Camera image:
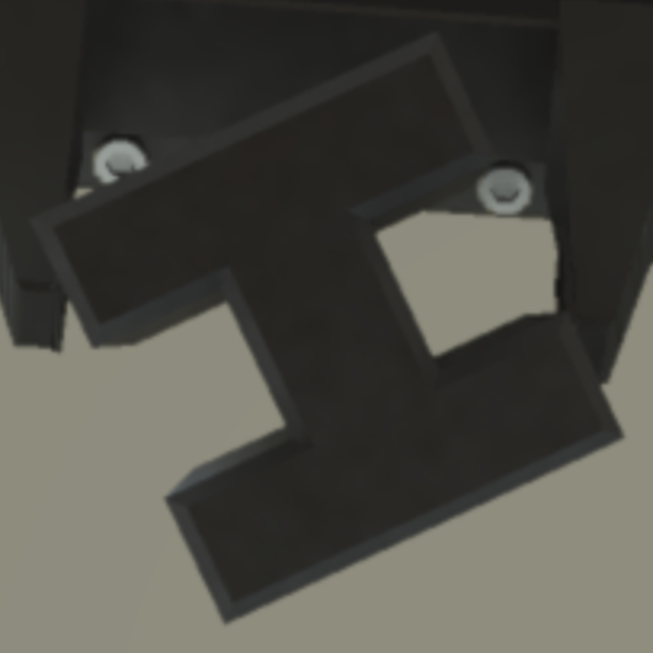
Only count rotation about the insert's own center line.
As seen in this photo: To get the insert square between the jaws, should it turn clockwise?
yes

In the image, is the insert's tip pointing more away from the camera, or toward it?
toward
